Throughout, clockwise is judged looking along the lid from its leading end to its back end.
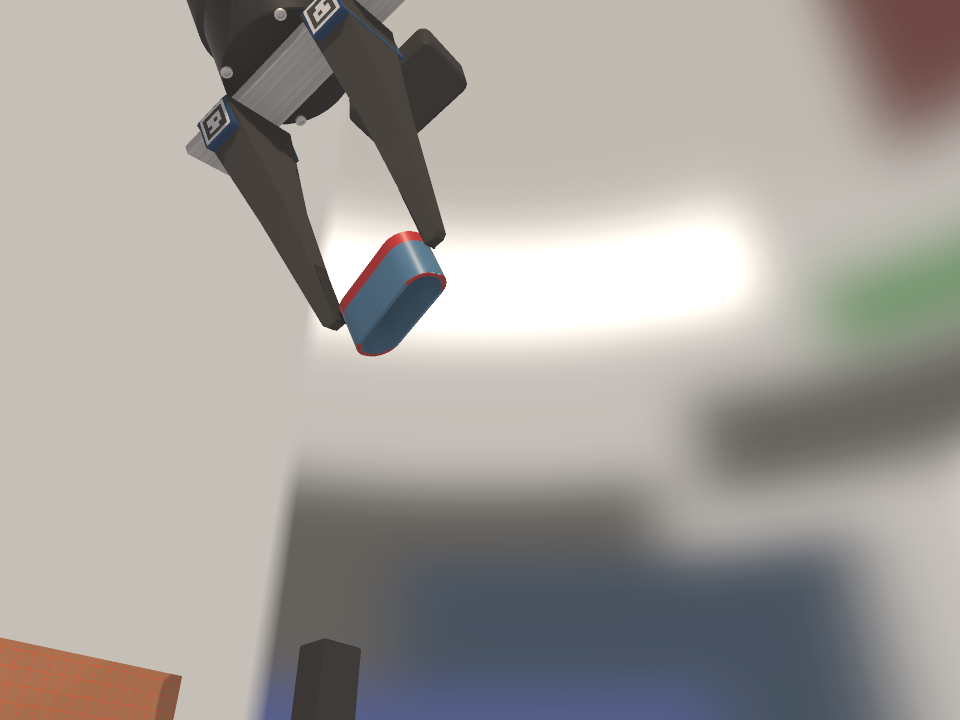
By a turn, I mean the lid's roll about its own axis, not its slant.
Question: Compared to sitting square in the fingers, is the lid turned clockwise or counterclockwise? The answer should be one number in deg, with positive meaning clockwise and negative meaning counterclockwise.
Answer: -15
